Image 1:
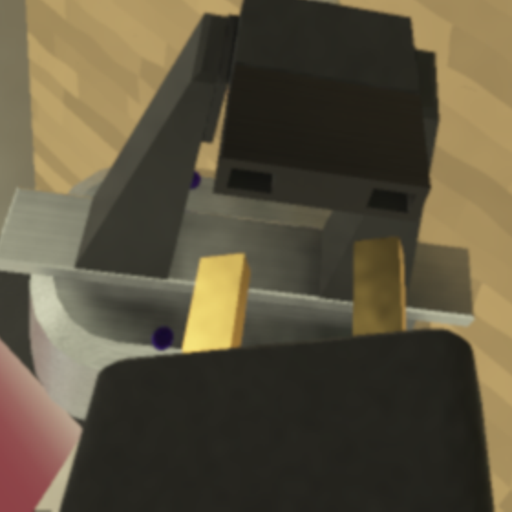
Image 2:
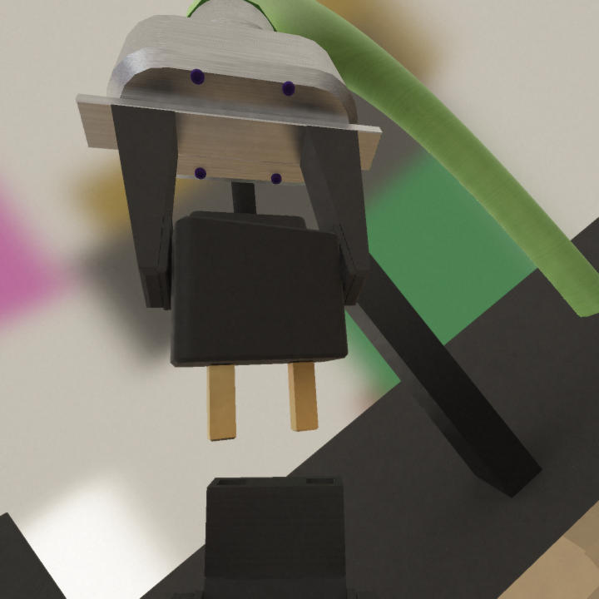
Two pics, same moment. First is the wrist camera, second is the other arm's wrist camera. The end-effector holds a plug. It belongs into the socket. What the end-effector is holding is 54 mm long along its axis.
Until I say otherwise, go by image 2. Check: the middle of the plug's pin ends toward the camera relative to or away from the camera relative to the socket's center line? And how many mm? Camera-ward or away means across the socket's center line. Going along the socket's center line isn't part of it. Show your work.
Image 2: tip at (265, 434), socket at (276, 481)
Image 1: tip at (302, 253), socket at (322, 191)
Let g be the gap along the axis, d the offset away from image 2's camera, and s the offset to the right in image 2
s ≈ -2.8 mm
In image 2 it looks 10.9 mm out along the axis: 0.96 g + 0.27 d = 10.9
In image 1 it looks 8.3 mm out along the axis: 0.79 g - 0.61 d + 0.07 s = 8.3
Solving: g = 11.2 mm, d = 0.6 mm
So: away, 0.6 mm
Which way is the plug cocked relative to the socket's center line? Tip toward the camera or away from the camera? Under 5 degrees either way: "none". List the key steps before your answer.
Tip at (265, 434)
50 mm back along its center line: (258, 249)
If it were straight, that would be at (265, 246)
The difference has a component of 2.8 px away from the camera
At about 1.12 px/mm, that's 2.8 / 1.12 = 2.5 mm
Its back end leans asin(2.5 / 50) = 3° that way, so its tip points toward the camera
So: none
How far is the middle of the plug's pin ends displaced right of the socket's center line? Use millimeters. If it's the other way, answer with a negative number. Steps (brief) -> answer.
Tip at (265, 434), socket at (276, 481)
Gap along the axis ≈ 11.2 mm
Pushed straight in, it lands at (265, 481)
Its miss has a component of 11.4 px left
Scale that way ≈ 4.03 px/mm
Offset = 11.4 / 4.03 = 2.8 mm
So: -2.8
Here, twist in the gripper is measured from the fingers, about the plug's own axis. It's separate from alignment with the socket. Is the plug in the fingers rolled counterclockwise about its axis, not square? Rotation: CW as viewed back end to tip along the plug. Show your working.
Across its tip, its midline runs from (208, 441) to (315, 429)
Square in the fingers, that would run from (207, 440) to (318, 429)
So it's rolled about 10° counterclockwise
So: yes
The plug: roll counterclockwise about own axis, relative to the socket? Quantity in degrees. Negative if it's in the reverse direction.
24
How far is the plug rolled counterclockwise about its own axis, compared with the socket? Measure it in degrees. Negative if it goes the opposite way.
24
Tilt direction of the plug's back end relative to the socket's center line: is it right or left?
left
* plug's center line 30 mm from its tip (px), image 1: (283, 494)
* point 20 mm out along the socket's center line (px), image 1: (320, 318)
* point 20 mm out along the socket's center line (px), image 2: (276, 399)
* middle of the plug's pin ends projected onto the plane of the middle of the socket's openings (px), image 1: (304, 187)
